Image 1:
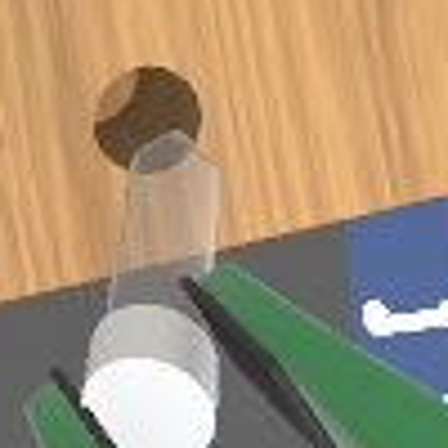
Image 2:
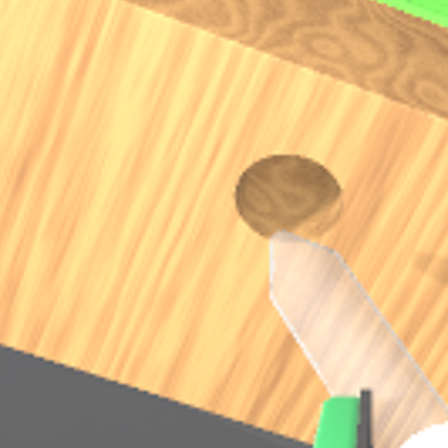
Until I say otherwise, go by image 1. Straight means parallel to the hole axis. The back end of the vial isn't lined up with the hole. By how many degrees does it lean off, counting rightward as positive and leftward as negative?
-24°
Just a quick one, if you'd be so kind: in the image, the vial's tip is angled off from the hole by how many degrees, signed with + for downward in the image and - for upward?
-13°
